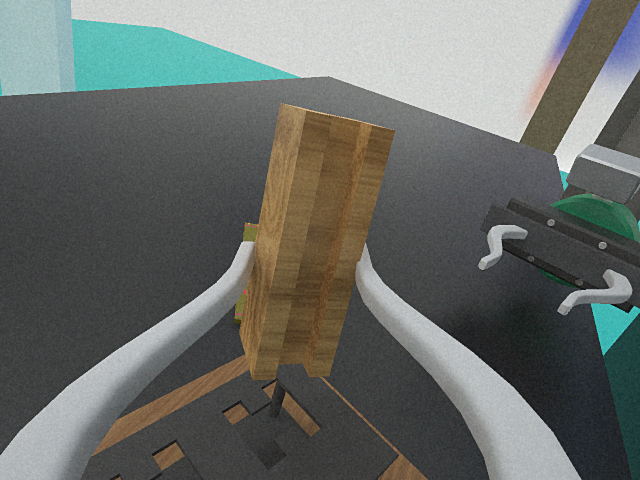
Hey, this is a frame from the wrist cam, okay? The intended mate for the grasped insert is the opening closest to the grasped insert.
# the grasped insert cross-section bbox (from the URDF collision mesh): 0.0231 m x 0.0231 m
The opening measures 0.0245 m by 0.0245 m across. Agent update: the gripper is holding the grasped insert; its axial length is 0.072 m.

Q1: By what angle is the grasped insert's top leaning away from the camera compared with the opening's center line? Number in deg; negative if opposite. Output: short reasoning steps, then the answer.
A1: If it were straight, the grasped insert would be seen about 44° from end-on
It's seen about 56° from end-on
Its top leans 56 - 44 = 12° away from the camera, so its tip points towards the camera
So: 12
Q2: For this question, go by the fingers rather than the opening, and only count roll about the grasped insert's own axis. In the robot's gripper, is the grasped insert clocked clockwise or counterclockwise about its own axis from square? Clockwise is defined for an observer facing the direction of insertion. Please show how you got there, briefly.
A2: Across its tip, its midline runs from (245, 354) to (316, 352)
Square in the fingers, that would run from (245, 346) to (318, 360)
So it's rolled about 20° counterclockwise
So: counterclockwise
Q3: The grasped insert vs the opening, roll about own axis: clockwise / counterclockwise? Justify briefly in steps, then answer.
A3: Across its tip, its midline runs from (245, 354) to (316, 352)
Matched to the opening, that would run from (253, 366) to (307, 342)
So it's rolled about 28° clockwise
So: clockwise
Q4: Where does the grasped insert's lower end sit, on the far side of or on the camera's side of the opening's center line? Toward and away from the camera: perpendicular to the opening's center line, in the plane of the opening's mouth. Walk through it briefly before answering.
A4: Tip at (282, 353), opening at (273, 419)
Gap along the axis ≈ 27.0 mm
Pushed straight in, it lands at (266, 408)
Its miss has a component of 8.4 px away from the camera
Scale that way ≈ 2.6 px/mm
Offset = 8.4 / 2.6 = 3.2 mm
So: far side
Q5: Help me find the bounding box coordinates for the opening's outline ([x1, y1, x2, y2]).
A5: [226, 380, 317, 467]
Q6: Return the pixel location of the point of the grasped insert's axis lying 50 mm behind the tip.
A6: (316, 199)
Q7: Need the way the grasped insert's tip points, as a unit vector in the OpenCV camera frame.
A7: [-0.21, 0.93, 0.31]
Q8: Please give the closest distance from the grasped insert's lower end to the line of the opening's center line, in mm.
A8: 4.5 mm
